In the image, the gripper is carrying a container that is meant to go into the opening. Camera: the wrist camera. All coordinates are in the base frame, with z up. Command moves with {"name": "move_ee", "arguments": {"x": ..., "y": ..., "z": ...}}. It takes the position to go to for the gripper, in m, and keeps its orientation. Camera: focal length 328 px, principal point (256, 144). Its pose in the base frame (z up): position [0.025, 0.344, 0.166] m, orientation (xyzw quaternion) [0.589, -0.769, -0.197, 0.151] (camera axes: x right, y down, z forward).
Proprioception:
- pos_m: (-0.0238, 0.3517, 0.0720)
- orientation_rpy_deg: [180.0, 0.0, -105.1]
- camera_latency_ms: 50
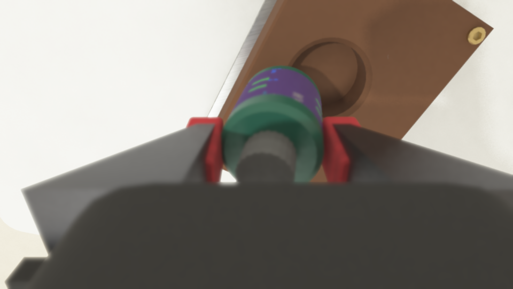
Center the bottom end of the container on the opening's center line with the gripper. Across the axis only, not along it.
{"name": "move_ee", "arguments": {"x": -0.0246, "y": 0.3316, "z": 0.0720}}
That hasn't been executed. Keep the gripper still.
{"name": "move_ee", "arguments": {"x": -0.0238, "y": 0.3517, "z": 0.0720}}
